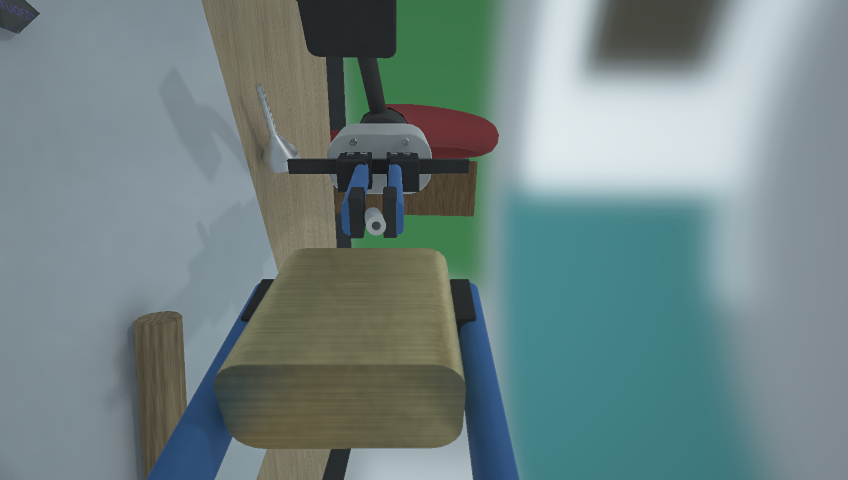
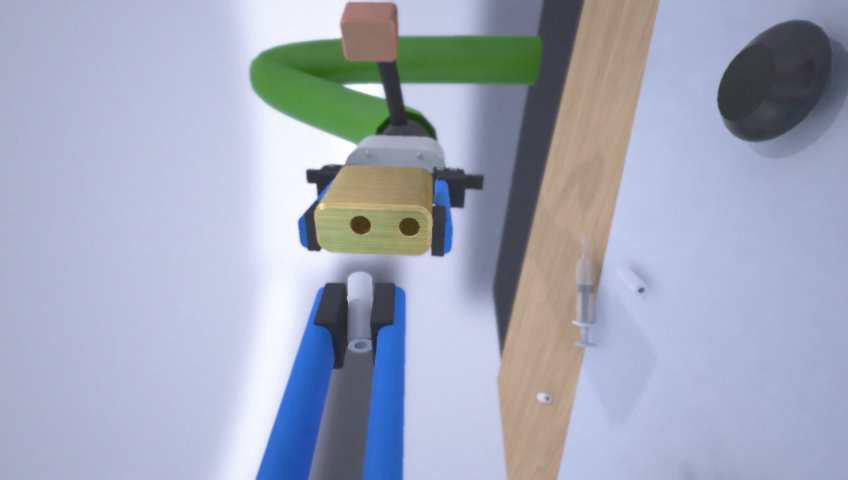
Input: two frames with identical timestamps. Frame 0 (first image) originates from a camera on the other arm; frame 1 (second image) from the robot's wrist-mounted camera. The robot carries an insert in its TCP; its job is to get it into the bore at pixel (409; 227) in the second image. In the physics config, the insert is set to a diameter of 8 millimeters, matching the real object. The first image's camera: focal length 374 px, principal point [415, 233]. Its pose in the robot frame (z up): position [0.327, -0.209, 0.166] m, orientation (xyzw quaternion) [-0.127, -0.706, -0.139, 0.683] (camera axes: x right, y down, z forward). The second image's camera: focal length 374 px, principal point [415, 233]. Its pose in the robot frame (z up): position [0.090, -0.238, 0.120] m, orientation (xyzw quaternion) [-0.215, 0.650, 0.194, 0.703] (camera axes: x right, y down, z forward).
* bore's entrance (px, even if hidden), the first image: [319, 272]
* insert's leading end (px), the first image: [376, 225]
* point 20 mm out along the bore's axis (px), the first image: [332, 242]
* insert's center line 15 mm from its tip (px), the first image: [374, 219]
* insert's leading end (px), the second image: [359, 279]
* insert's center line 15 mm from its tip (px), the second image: [360, 316]
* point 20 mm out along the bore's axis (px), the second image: [406, 252]
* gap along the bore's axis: 36.7 mm
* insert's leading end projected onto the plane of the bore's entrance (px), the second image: [374, 228]
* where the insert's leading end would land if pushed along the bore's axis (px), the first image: [365, 274]

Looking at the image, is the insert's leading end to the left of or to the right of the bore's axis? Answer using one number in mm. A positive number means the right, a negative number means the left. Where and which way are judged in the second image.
-14.2

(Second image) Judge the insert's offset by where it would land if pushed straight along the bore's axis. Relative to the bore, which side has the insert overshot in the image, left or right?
Left

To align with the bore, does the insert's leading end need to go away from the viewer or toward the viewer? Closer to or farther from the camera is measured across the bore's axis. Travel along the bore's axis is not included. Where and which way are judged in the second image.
toward

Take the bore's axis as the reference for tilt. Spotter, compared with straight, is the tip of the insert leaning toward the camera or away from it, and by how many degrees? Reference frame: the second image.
Toward the camera, 12°
